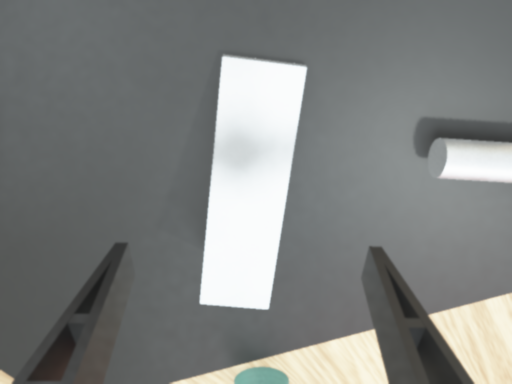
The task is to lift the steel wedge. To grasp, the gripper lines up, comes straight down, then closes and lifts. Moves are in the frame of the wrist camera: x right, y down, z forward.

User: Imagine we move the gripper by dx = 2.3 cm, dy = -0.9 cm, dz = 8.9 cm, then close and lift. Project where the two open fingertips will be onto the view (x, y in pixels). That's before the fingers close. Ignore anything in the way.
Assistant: [231, 212] and [362, 215]

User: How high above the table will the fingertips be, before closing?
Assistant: 1.3 cm

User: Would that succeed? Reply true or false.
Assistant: false
